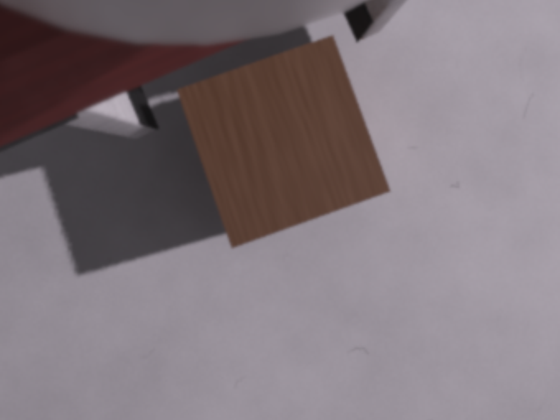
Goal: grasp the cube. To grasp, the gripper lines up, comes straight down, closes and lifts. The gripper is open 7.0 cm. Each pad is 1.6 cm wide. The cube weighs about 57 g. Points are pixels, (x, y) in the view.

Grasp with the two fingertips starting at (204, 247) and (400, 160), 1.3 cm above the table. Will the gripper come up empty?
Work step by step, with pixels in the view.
Way in: clear.
The fingers overlap it by 3.3 cm from their tips.
Width at the pads: 4.5 cm
Once gripped, the pads press on it head-on.
Weight: about 57 g
Center of mass: (280, 143), 2.1 cm horizontally from the middle of where it's gripped
The pads can hold that.
Answer: No
